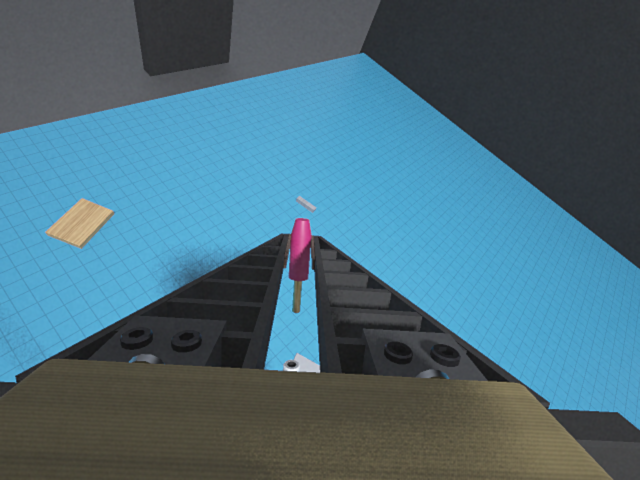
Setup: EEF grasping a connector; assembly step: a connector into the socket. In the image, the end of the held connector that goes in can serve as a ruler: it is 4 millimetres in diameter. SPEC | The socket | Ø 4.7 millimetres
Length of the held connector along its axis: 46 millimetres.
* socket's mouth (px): [291, 364]
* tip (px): [296, 312]
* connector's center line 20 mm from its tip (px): [298, 273]
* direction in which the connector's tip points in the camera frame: [-0.07, 0.96, 0.26]
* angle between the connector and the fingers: 90°
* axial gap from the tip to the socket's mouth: 29.7 mm
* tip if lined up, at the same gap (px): [295, 311]
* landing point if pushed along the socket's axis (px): [292, 364]
